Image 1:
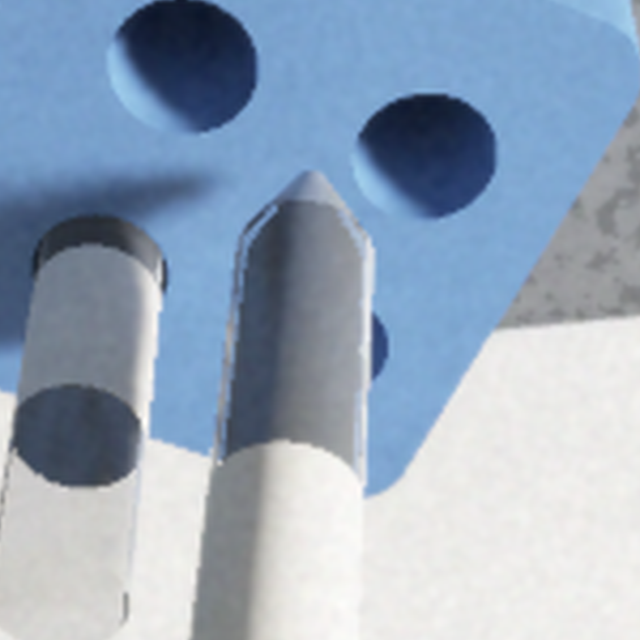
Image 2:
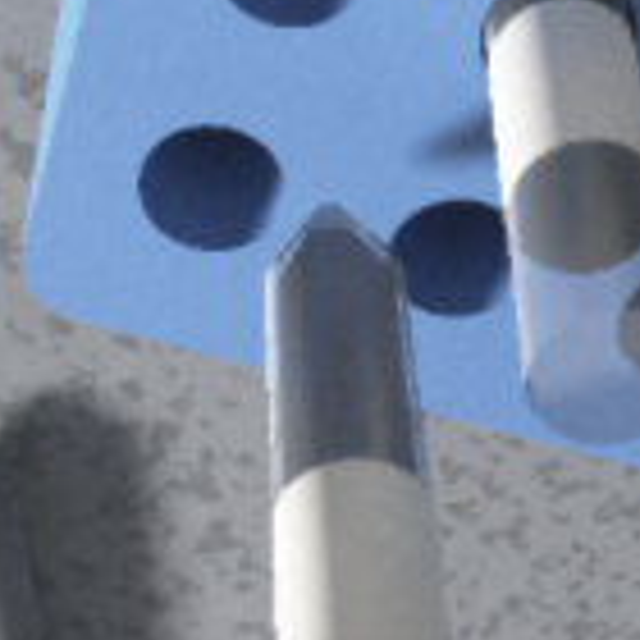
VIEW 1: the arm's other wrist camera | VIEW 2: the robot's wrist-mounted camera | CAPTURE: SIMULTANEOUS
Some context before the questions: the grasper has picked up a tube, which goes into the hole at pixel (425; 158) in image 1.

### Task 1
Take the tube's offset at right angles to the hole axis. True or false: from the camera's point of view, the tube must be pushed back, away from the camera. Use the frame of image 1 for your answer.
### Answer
True
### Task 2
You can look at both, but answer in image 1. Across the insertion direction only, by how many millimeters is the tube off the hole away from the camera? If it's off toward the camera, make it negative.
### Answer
-0.7 mm
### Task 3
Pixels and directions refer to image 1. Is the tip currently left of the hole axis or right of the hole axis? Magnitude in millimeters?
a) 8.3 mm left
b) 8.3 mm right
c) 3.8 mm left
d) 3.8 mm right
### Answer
a
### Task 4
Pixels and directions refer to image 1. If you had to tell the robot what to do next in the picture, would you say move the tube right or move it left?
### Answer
I'd say move it right.
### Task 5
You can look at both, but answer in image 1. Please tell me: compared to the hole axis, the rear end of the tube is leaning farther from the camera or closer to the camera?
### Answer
Farther
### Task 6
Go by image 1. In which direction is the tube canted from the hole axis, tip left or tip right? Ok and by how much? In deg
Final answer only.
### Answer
Right, 2.6°
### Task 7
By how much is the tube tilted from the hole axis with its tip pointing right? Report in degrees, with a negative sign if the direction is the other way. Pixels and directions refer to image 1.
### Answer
+2.6
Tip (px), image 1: [310, 184]
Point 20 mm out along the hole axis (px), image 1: [435, 328]
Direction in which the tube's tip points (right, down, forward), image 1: [0.07, -0.78, 0.62]
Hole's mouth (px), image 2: [212, 189]
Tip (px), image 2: [329, 217]
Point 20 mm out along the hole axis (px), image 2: [202, 369]
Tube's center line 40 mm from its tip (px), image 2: [362, 613]
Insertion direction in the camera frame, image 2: [-0.02, -0.76, 0.65]
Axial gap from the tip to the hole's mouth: 3.7 mm
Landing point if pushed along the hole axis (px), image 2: [329, 186]
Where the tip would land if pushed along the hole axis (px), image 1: [310, 154]
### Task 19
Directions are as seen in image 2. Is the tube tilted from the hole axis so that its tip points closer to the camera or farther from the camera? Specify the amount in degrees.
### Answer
Farther, 2.1°
